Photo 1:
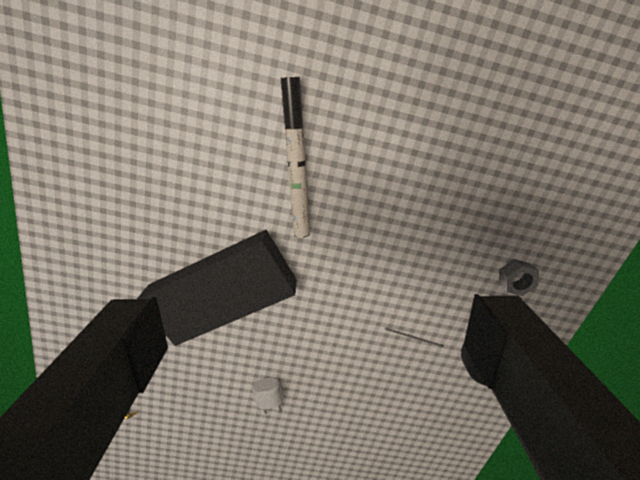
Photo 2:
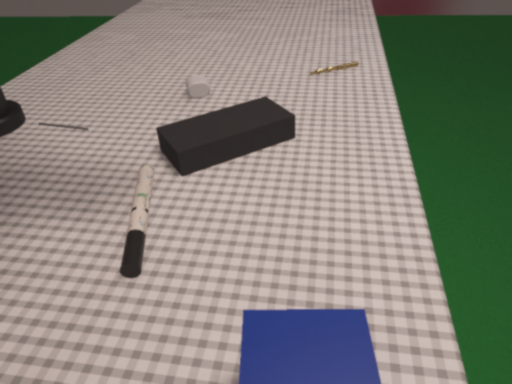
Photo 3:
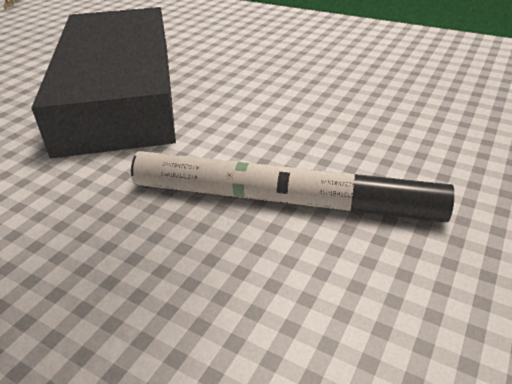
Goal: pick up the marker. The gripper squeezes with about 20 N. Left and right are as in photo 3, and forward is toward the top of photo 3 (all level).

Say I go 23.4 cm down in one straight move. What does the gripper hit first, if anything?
The table
